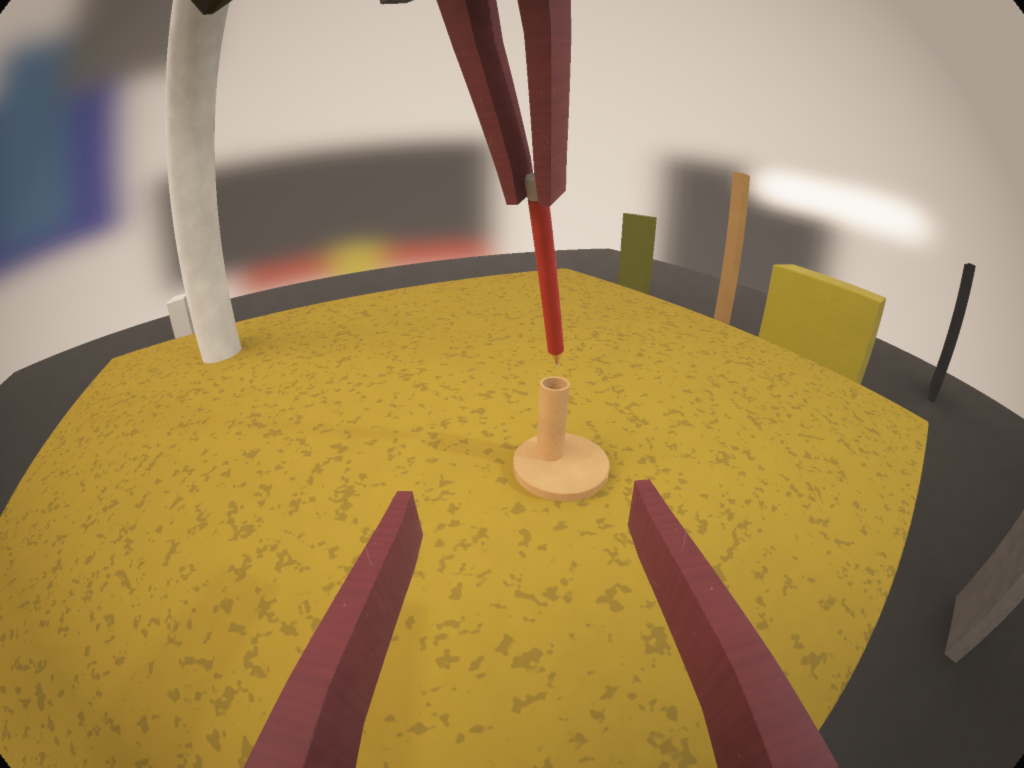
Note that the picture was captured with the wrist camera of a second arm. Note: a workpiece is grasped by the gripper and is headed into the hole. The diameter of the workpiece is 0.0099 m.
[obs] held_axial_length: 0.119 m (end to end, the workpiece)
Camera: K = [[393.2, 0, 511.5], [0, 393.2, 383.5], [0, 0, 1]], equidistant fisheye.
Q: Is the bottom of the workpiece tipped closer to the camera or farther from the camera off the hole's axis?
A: farther

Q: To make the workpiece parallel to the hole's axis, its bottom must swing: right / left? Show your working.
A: Bottom at (557, 366)
50 mm back along its center line: (550, 299)
If it were straight, that would be at (562, 287)
The difference has a component of 10.7 px left
At about 1.8 px/mm, that's 10.7 / 1.8 = 5.9 mm
Its upper end leans asin(5.9 / 50) = 7° that way, so its bottom points right
Final answer: left

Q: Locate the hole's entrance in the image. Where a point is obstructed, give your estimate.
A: (555, 383)

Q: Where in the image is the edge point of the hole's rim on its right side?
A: (567, 384)

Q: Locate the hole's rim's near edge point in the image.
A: (554, 389)

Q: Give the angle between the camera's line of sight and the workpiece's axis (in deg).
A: 46°

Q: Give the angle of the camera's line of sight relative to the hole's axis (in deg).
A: 62°

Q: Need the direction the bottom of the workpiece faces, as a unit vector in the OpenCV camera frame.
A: [0.15, 0.68, 0.72]

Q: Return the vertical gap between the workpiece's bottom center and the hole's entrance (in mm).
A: 12.3 mm

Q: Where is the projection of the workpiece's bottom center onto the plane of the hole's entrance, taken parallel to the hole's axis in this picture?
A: (556, 383)

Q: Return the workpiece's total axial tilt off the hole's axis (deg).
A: 21°

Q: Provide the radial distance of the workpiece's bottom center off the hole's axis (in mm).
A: 0.9 mm
